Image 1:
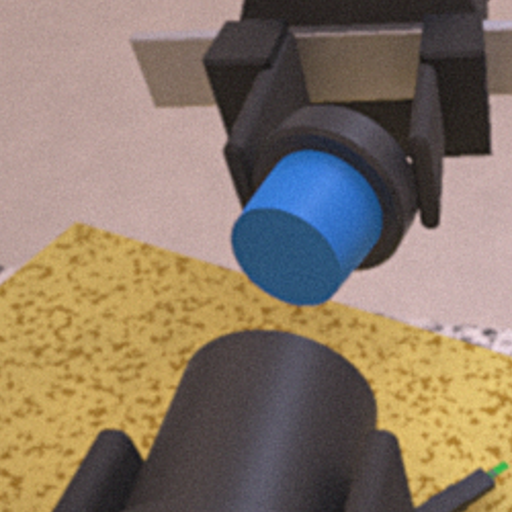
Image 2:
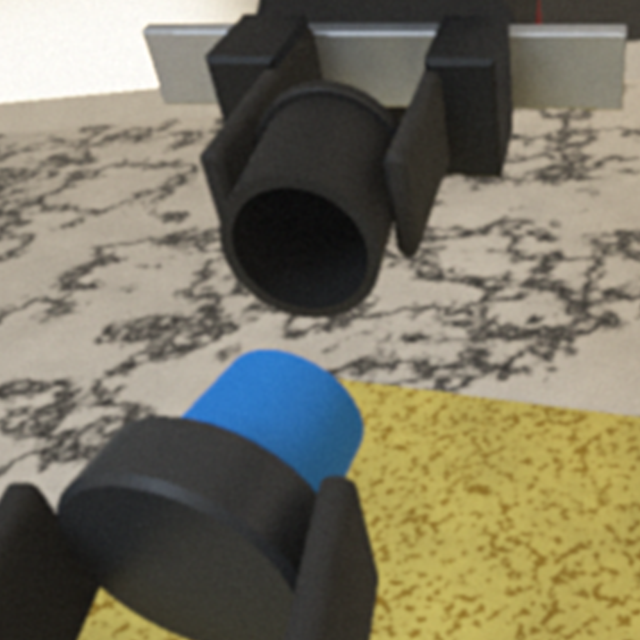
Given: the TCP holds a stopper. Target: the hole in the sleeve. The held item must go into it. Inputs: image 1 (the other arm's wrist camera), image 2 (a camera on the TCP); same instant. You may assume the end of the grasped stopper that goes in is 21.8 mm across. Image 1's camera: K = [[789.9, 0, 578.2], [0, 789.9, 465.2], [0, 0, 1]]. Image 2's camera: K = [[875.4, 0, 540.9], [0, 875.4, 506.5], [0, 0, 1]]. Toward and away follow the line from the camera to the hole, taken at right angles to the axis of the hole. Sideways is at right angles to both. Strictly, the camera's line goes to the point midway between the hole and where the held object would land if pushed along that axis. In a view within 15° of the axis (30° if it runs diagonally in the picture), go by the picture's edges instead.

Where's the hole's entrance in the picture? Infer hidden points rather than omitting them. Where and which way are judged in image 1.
(282, 404)
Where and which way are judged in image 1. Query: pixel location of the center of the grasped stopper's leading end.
(286, 259)
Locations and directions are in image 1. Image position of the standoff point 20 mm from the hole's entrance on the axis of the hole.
(306, 320)
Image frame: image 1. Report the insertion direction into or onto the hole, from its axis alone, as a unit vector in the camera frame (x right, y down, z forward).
[0.06, 0.73, -0.68]
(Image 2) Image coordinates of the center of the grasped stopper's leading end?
(294, 410)
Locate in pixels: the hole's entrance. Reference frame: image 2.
(300, 251)
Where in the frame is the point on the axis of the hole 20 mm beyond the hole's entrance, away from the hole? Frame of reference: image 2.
(273, 320)
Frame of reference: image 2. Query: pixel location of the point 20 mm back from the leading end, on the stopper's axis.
(223, 513)
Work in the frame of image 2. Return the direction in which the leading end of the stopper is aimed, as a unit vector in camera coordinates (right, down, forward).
[0.25, -0.71, 0.66]
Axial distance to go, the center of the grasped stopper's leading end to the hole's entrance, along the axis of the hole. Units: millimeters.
39.8 mm
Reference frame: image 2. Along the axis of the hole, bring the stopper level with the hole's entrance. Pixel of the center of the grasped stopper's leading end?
(344, 256)
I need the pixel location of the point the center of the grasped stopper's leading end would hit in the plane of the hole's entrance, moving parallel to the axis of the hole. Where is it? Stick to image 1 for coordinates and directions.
(233, 411)
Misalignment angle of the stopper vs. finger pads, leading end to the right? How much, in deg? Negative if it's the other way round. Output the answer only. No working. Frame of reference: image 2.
15
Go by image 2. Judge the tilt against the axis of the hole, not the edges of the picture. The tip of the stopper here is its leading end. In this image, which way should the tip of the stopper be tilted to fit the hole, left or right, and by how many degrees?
Left, 12 degrees
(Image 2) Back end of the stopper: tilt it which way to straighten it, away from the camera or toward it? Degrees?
Toward the camera, 6°
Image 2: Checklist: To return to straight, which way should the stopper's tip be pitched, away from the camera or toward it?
The tip should be pitched 6° away from the camera.
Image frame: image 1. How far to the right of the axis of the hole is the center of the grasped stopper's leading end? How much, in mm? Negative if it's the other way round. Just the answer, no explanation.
-6.0
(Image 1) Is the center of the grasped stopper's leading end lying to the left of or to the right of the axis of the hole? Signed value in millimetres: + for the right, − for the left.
-6.0
